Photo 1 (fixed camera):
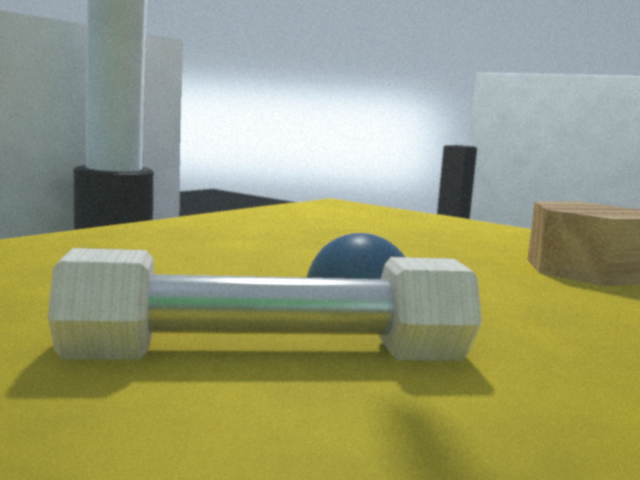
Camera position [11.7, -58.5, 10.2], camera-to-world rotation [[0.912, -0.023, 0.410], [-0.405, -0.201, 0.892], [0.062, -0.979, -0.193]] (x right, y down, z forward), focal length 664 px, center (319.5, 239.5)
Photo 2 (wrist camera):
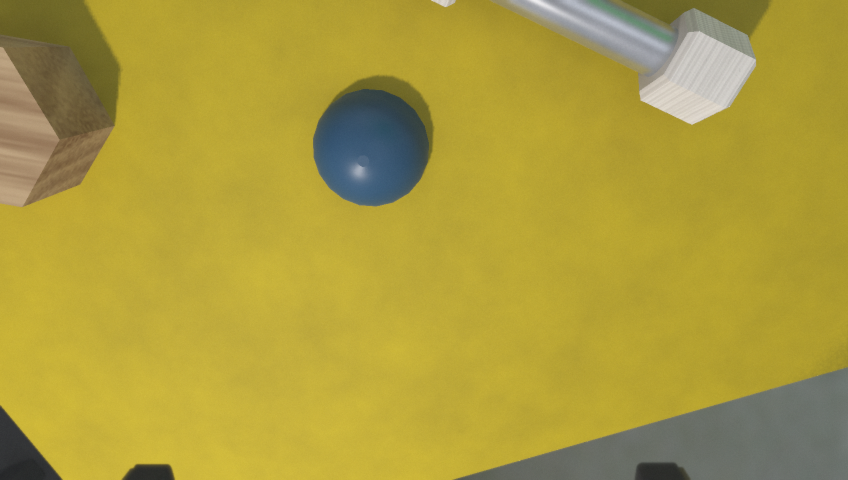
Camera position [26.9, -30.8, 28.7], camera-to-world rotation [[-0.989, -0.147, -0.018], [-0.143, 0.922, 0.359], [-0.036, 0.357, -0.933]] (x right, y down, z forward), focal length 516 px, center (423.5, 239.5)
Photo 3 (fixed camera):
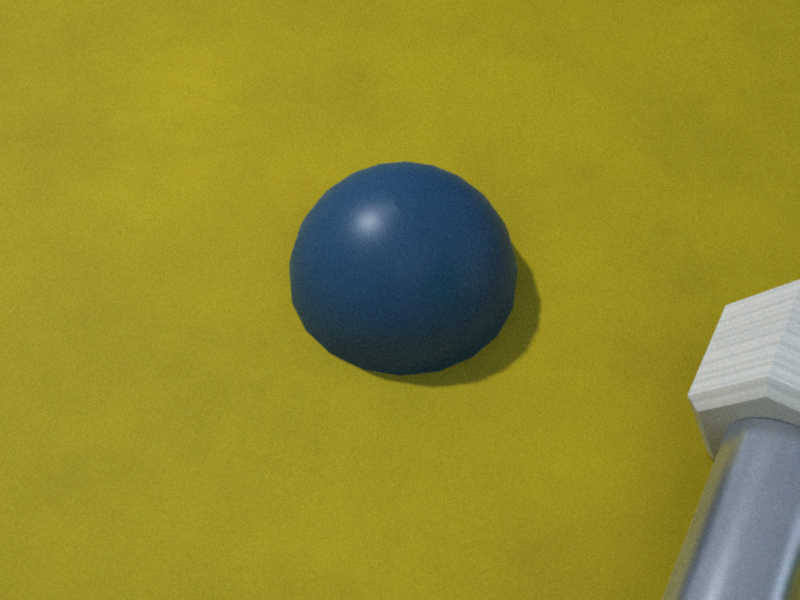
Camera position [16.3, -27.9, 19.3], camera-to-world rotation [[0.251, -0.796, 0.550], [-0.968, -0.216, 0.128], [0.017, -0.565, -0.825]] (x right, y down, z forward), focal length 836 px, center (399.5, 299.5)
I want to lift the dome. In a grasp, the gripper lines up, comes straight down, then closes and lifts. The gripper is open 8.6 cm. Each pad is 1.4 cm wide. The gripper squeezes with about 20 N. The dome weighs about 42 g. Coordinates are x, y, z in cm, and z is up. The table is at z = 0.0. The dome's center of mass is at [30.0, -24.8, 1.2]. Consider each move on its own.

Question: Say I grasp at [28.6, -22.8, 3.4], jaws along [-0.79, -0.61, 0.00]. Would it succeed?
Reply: No

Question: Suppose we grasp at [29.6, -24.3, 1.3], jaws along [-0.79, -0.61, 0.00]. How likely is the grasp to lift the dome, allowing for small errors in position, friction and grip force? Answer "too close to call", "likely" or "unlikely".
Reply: too close to call
